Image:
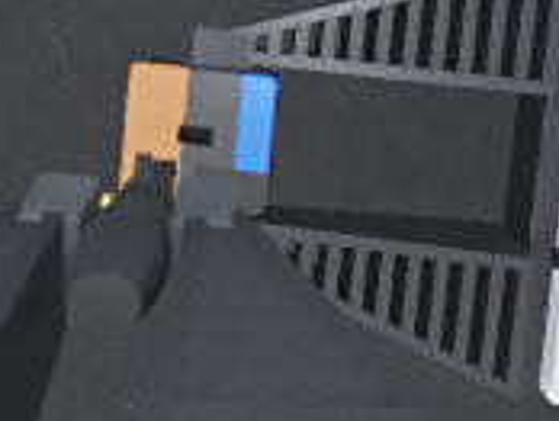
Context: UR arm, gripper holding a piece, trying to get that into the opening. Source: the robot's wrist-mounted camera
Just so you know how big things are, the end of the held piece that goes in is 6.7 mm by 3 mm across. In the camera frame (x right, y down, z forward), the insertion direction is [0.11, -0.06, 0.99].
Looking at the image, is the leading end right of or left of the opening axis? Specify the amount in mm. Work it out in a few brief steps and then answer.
Leading end at (159, 165), opening at (195, 135)
Gap along the axis ≈ 24.8 mm
Pushed straight in, it lands at (180, 145)
Its miss has a component of 14.4 px left
Scale that way ≈ 4.48 px/mm
Offset = 14.4 / 4.48 = 3.2 mm
Answer: left, 3.2 mm
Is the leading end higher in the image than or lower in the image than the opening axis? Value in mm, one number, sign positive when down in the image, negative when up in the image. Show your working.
Leading end at (159, 165), opening at (195, 135)
Gap along the axis ≈ 24.8 mm
Pushed straight in, it lands at (180, 145)
Its miss has a component of 9.8 px down in the image
Scale that way ≈ 4.5 px/mm
Offset = 9.8 / 4.5 = 2.2 mm
Answer: 2.2
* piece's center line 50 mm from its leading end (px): (132, 232)
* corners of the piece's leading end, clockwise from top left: (142, 157), (176, 158), (176, 174), (142, 173)
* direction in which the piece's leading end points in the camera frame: [0.00, -0.06, 1.00]
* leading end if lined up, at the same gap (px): (175, 155)
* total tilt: 7 degrees
